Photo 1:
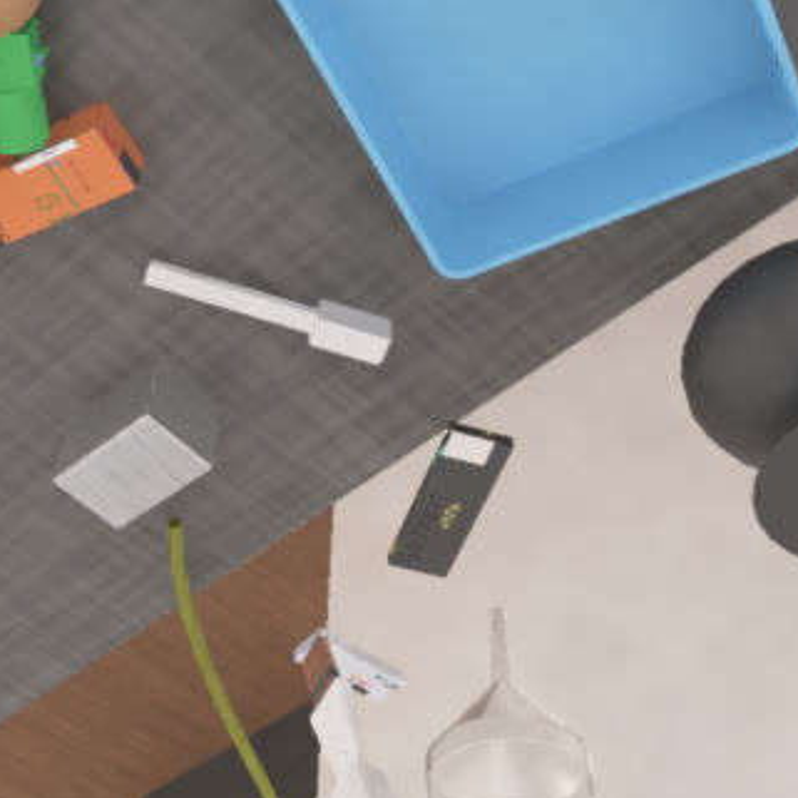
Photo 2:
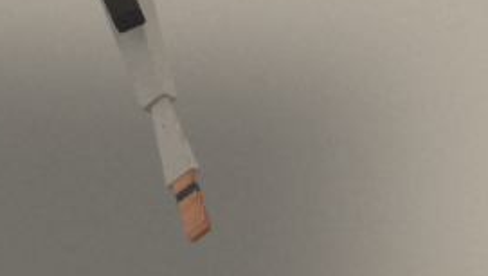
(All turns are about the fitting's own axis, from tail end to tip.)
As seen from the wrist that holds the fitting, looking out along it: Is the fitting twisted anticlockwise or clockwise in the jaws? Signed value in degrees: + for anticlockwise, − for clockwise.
-30

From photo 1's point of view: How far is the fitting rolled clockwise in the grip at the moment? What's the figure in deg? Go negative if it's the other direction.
30
